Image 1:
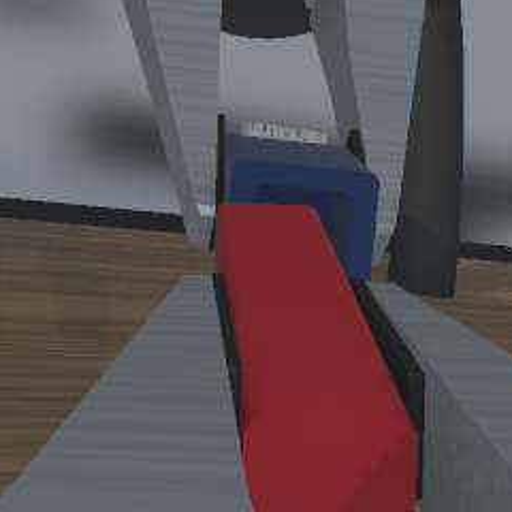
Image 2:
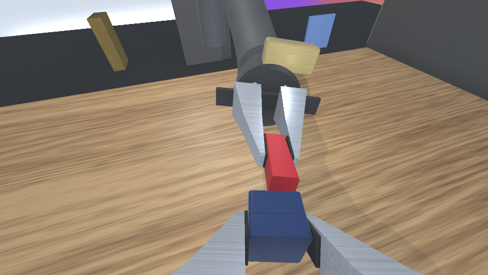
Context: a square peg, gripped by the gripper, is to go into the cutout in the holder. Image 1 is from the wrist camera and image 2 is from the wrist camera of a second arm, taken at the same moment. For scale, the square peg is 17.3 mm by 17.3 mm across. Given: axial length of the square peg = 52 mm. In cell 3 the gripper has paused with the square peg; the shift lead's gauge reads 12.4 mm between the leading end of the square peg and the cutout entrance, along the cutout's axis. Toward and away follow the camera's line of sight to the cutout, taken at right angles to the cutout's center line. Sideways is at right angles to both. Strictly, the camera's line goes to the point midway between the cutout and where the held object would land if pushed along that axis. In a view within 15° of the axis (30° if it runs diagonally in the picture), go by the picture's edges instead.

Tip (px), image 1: (265, 252)
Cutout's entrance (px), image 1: (299, 240)
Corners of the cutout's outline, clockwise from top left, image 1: (256, 187), (351, 198), (341, 293), (246, 282)
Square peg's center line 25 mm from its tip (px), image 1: (287, 339)
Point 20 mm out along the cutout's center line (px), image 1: (320, 283)
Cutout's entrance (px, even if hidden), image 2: (271, 205)
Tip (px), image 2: (283, 187)
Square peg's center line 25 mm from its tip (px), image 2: (277, 162)
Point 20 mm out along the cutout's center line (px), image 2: (268, 178)
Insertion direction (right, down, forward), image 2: [-0.02, 0.61, -0.79]
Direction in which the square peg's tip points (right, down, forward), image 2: [-0.01, 0.51, -0.86]
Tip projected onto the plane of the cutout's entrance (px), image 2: (286, 205)
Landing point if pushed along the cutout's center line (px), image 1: (256, 229)

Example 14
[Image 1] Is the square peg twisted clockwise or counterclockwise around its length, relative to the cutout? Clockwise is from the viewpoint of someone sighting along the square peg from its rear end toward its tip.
Counterclockwise

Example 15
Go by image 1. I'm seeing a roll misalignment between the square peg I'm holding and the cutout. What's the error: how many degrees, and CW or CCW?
5° CCW

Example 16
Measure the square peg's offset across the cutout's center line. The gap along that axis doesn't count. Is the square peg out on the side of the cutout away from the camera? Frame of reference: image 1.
No

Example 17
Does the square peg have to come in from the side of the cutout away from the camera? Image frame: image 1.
No

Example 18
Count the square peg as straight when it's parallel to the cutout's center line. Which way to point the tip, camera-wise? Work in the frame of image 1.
Away from the camera.

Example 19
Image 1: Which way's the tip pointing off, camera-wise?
Toward the camera.

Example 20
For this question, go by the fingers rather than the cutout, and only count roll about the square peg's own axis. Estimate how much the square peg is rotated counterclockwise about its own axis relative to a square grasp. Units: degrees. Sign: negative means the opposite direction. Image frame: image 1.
1

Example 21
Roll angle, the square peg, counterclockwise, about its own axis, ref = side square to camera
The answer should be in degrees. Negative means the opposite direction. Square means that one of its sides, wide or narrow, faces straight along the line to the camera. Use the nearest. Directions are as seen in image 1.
-15

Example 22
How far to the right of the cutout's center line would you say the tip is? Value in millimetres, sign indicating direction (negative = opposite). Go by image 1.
-6.5

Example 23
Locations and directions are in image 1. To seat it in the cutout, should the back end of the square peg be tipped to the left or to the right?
right

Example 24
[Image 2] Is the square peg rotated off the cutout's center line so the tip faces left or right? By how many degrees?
2 deg right

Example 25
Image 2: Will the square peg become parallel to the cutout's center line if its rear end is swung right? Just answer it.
Yes
